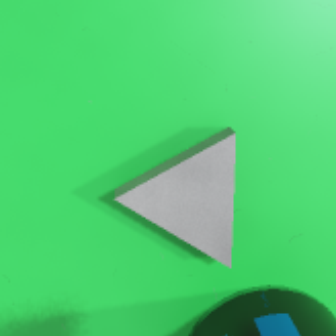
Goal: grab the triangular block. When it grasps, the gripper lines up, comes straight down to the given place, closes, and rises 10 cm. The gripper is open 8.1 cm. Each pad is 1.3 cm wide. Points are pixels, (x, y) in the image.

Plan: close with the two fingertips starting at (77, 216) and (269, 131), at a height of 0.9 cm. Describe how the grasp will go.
It's held firmly, and lifts cleanly.
